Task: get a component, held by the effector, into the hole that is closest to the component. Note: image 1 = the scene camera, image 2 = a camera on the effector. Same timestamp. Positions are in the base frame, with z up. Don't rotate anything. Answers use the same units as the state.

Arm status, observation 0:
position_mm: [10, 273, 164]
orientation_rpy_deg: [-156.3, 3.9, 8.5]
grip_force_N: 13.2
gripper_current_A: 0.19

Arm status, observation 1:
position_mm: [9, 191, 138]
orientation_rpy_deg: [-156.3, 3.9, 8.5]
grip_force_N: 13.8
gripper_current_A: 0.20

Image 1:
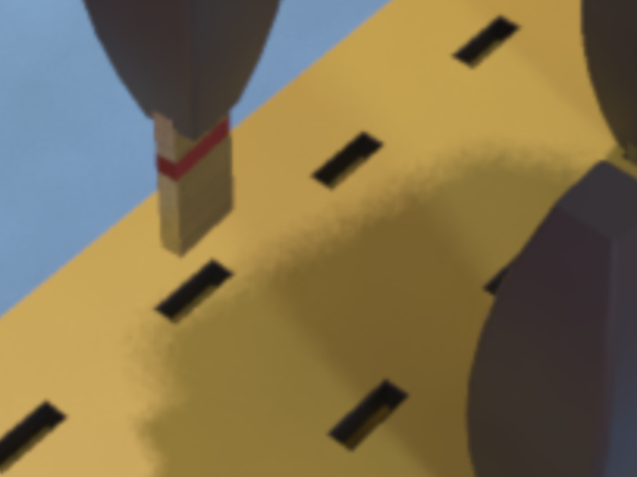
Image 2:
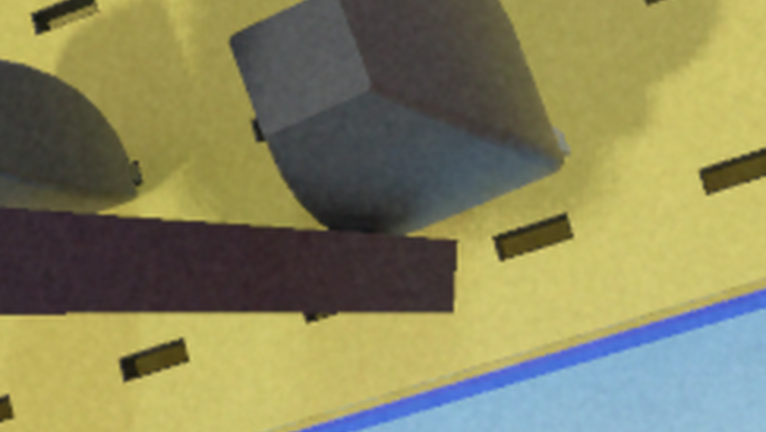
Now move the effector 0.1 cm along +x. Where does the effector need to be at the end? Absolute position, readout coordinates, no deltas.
[10, 191, 138]
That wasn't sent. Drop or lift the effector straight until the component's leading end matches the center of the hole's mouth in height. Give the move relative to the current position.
[0, 0, -22]
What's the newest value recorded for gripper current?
0.20 A
